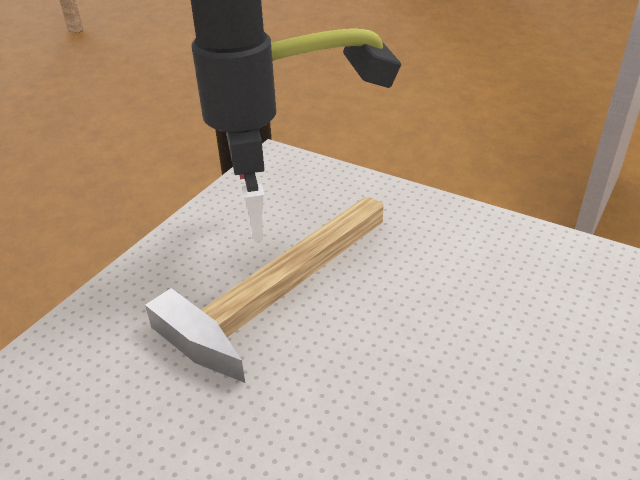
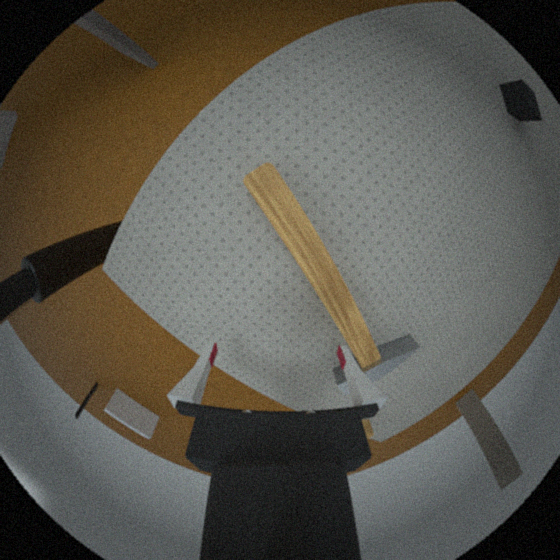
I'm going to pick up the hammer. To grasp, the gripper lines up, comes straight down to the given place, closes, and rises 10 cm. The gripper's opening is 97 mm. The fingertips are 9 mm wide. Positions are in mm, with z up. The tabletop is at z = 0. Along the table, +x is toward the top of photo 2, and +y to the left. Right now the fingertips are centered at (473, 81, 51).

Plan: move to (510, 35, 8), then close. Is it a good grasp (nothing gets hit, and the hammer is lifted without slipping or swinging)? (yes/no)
no

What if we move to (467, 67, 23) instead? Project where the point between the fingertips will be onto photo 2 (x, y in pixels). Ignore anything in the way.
(292, 334)

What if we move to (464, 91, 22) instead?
(266, 336)

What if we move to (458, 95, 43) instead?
(261, 356)

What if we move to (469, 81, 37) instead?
(277, 342)

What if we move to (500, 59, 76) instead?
(313, 344)

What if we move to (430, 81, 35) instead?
(278, 370)

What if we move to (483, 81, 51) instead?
(277, 340)
